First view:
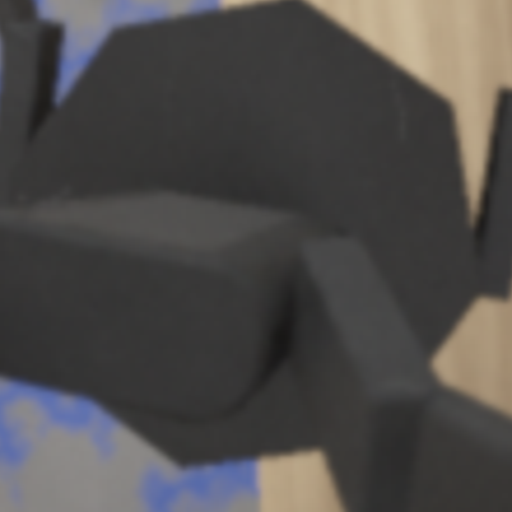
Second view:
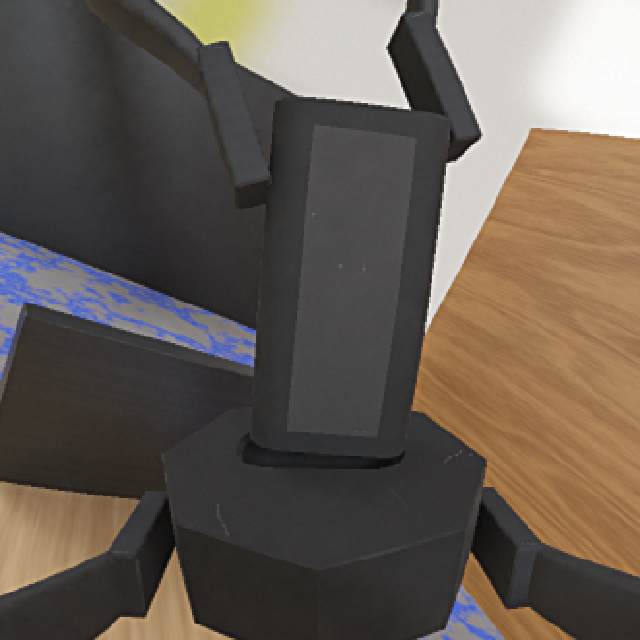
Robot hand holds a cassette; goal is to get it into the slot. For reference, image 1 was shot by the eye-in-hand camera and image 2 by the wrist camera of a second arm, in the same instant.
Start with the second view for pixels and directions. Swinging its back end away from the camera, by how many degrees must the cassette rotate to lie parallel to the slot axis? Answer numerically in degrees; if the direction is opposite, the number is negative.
-1
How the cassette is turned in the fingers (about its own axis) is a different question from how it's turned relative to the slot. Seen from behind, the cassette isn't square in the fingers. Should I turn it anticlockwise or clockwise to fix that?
anticlockwise
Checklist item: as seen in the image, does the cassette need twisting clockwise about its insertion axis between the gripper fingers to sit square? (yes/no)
No
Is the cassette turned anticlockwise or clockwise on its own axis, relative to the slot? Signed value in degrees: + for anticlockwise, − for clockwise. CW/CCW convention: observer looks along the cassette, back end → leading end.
4
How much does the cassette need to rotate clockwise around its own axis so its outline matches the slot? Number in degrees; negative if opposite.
4
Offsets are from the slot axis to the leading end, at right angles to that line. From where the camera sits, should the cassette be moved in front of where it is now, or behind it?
behind
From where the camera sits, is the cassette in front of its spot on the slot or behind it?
in front
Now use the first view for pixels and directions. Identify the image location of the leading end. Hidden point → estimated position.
(229, 254)
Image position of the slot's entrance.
(238, 272)
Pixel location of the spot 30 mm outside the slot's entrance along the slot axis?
(215, 300)
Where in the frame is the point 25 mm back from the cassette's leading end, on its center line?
(189, 273)
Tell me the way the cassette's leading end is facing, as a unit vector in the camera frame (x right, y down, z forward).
[0.30, 0.12, 0.95]
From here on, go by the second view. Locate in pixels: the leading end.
(327, 441)
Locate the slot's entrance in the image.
(320, 447)
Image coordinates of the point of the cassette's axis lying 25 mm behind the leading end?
(341, 322)
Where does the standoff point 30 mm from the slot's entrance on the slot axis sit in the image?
(321, 307)
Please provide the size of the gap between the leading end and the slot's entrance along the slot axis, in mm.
3
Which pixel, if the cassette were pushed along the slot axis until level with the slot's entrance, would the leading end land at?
(327, 452)
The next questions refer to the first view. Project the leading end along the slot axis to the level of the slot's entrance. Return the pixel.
(231, 252)
